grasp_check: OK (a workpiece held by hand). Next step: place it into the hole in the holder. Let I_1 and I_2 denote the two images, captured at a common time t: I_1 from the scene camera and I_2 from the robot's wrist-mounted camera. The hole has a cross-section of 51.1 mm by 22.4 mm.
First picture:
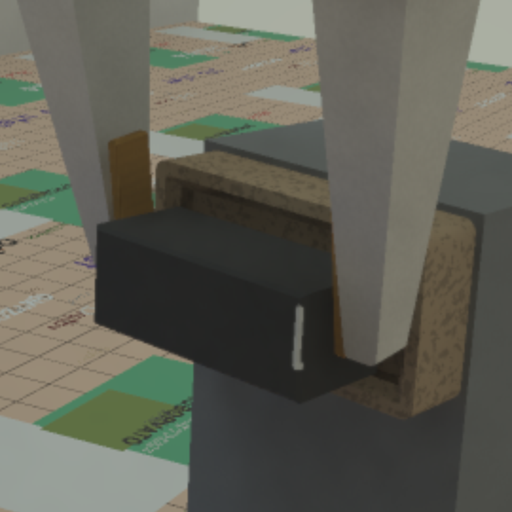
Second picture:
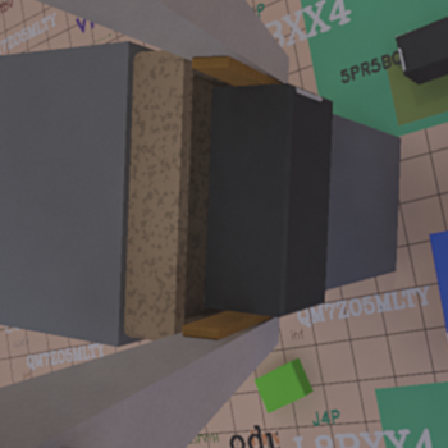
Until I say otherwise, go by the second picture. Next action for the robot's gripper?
It's lined up and straight, so slide it straight in.
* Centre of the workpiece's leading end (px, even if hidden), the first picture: (276, 285)
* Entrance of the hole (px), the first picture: (277, 283)
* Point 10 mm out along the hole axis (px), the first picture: (236, 295)
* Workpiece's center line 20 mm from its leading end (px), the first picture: (191, 310)
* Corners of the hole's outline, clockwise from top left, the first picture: (173, 187), (402, 256), (391, 388), (168, 307)
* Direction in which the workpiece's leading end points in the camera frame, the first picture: [0.60, -0.16, 0.79]
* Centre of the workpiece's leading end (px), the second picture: (233, 198)
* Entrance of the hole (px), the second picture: (231, 198)
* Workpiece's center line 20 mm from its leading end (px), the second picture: (309, 201)
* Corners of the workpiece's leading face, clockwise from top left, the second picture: (212, 91), (259, 106), (251, 292), (204, 302)
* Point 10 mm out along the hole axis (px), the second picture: (268, 199)
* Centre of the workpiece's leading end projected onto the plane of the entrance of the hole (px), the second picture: (232, 198)
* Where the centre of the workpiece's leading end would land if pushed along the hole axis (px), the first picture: (277, 284)
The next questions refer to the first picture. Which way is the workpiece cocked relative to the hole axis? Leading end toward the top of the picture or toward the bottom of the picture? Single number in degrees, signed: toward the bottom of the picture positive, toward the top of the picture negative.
0
